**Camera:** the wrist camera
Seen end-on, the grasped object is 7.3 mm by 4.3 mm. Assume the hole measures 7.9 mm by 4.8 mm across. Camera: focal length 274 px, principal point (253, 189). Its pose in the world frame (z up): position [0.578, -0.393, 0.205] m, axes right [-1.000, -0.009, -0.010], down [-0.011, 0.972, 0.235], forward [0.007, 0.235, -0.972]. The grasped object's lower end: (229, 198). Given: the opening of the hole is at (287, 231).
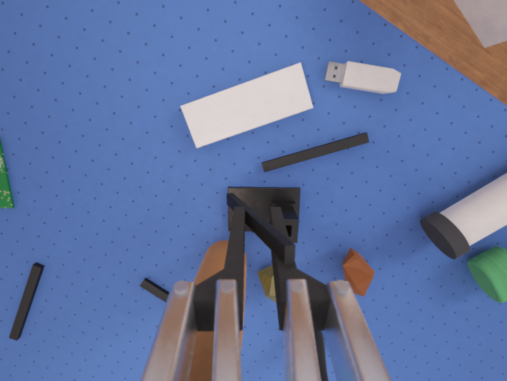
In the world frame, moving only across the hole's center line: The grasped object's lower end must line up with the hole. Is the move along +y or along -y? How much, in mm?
+y, 21 mm
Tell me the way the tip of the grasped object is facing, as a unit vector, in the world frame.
[0.36, 0.00, -0.93]
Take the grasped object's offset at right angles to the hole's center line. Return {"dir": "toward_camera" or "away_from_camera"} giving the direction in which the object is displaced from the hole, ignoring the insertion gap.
{"dir": "toward_camera"}
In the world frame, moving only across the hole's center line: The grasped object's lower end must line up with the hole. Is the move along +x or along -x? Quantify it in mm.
-x, 37 mm
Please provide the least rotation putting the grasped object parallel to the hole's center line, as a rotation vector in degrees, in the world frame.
[0, 21, 0]
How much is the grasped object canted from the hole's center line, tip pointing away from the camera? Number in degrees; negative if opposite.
-1
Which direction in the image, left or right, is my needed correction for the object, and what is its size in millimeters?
Right, 36 mm
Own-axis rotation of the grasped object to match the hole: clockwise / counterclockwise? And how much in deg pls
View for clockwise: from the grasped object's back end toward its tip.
0 deg
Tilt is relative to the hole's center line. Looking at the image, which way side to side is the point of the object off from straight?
Left
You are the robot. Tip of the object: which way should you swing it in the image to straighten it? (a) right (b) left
a
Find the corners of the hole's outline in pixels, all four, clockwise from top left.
(284, 225), (291, 225), (291, 236), (283, 236)
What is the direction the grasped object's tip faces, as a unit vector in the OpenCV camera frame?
[-0.35, -0.23, 0.91]
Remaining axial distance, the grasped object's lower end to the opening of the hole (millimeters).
1 mm
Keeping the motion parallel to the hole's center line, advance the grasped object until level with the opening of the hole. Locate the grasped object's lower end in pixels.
(230, 198)
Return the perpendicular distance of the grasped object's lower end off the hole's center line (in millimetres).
43 mm
